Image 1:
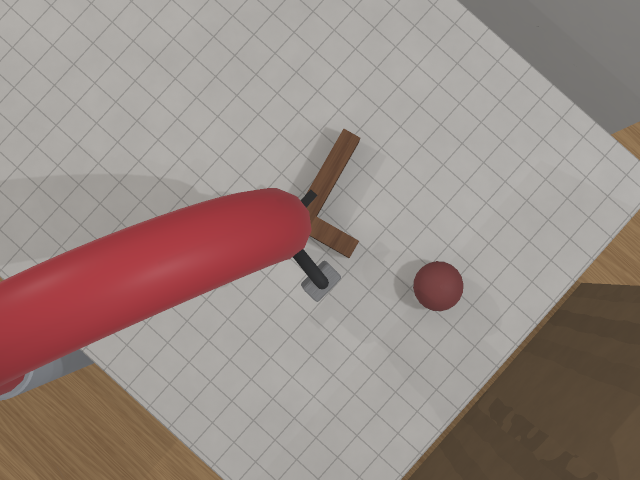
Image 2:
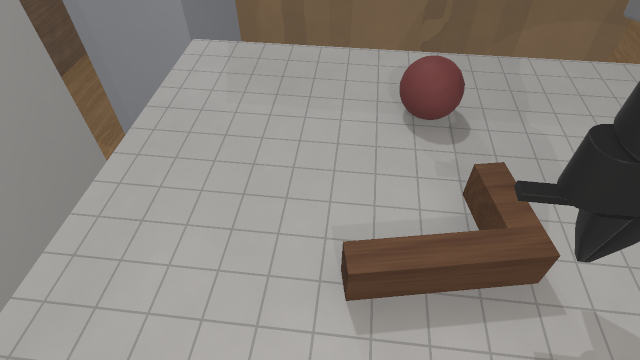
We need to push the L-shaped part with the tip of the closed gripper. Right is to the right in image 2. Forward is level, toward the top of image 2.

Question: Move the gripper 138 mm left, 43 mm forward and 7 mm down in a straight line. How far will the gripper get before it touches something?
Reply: About 10 mm
